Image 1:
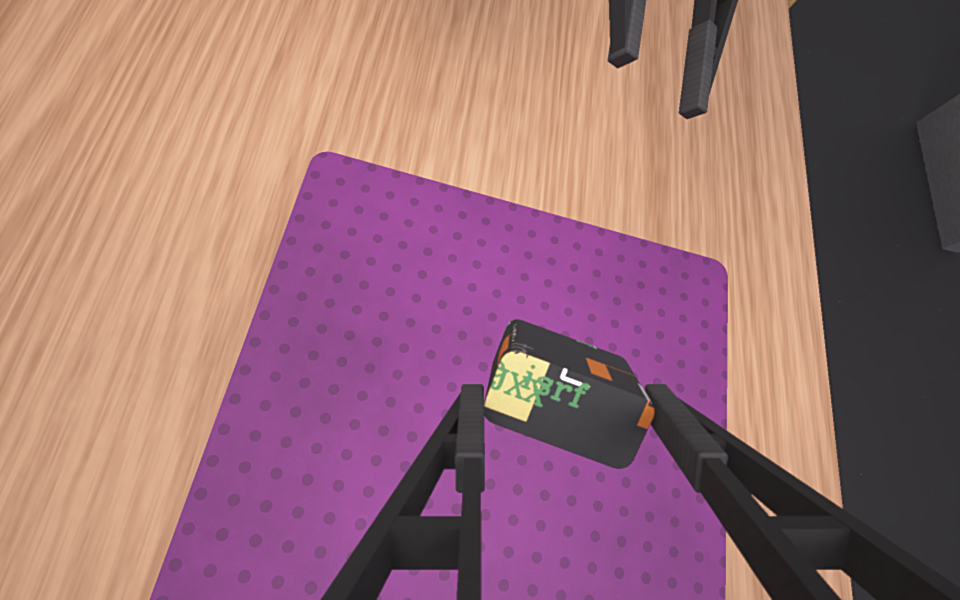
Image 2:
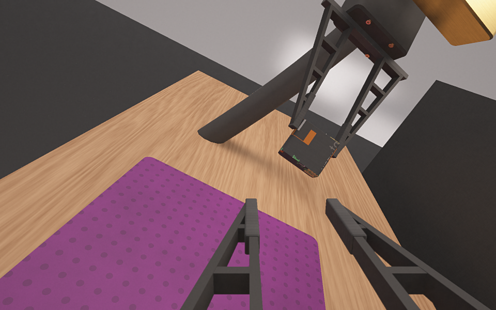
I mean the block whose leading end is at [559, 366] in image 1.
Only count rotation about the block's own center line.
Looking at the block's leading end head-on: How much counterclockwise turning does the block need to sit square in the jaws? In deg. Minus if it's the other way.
-19.5
